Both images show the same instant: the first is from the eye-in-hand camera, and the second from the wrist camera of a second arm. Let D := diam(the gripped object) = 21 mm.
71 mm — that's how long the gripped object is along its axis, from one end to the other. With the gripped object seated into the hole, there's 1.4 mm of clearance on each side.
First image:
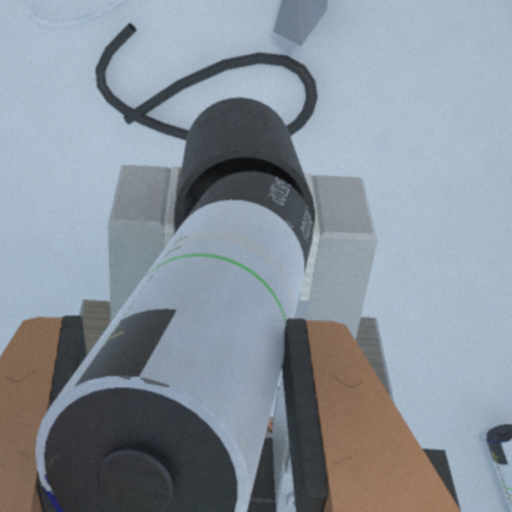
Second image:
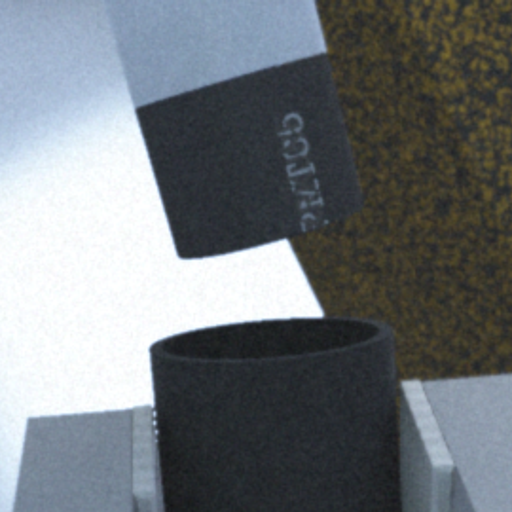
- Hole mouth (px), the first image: [244, 218]
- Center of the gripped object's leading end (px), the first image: [252, 228]
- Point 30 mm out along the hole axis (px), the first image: [249, 282]
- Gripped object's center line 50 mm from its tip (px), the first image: [187, 371]
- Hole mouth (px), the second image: [269, 337]
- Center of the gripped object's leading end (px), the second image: [270, 233]
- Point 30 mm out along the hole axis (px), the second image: [248, 50]
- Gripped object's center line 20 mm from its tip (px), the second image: [220, 48]
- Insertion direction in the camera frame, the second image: [0.09, 0.97, 0.24]
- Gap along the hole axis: 11 mm
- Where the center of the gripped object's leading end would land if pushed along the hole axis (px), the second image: [277, 333]
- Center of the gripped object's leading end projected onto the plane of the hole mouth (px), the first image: [250, 208]
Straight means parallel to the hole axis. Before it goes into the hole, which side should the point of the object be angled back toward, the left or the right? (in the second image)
It should be angled back toward the left.
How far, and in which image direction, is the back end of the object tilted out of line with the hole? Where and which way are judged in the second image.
11° to the left
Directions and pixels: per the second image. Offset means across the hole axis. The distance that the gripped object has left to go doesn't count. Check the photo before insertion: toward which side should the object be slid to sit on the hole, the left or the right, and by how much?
The left, 1 mm
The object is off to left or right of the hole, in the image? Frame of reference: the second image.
Right
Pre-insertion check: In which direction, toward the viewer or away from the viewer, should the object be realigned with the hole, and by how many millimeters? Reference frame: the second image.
Toward the viewer, 2 mm
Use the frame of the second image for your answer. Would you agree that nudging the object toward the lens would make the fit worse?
No
